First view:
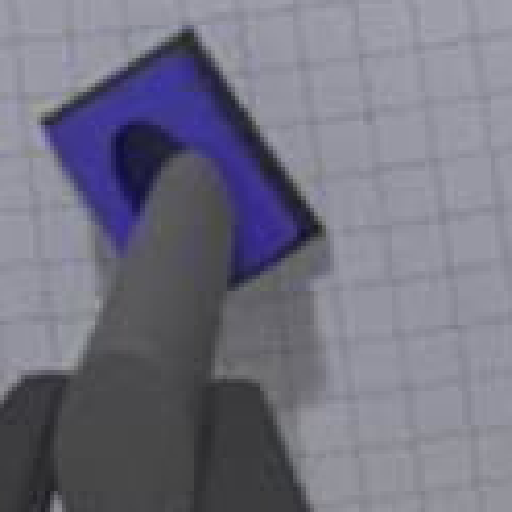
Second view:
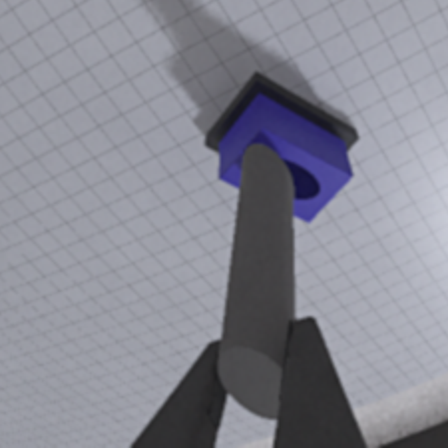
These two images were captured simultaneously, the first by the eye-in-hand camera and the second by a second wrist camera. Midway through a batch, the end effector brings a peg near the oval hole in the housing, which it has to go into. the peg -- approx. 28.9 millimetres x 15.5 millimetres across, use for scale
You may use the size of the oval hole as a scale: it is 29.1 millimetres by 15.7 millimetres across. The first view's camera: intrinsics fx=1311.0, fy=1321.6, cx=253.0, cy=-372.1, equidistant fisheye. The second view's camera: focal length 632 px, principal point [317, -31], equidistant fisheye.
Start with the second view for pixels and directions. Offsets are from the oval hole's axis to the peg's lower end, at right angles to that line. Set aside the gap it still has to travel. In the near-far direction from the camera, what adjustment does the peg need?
Move it farther from the camera.

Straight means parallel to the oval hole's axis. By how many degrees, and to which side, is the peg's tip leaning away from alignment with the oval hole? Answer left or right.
3.8 degrees, right

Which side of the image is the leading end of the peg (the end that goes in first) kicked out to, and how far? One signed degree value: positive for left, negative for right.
-3.8°

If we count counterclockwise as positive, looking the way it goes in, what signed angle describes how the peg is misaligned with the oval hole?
-33.0°

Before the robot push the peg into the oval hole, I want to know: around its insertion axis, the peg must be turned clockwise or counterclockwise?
Counterclockwise

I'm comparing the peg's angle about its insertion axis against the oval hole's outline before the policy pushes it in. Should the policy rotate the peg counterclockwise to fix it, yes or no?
Yes.

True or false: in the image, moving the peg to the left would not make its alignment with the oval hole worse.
False

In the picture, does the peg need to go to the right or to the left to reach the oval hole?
It needs to go to the right.

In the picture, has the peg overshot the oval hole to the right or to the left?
It has overshot to the left.

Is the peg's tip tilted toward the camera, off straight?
No.
